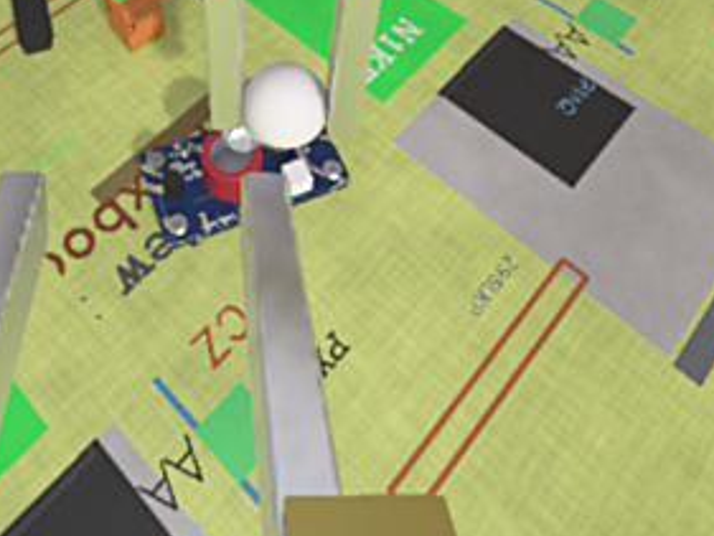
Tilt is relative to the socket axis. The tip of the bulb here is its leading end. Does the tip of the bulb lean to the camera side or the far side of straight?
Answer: It leans to the far side, by 15°.
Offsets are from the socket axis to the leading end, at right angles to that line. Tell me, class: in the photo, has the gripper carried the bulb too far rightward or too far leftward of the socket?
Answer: It has carried it too far rightward.
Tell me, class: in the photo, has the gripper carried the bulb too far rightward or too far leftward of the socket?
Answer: It has carried it too far rightward.
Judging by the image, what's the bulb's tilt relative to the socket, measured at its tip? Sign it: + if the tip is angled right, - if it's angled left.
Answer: -27°
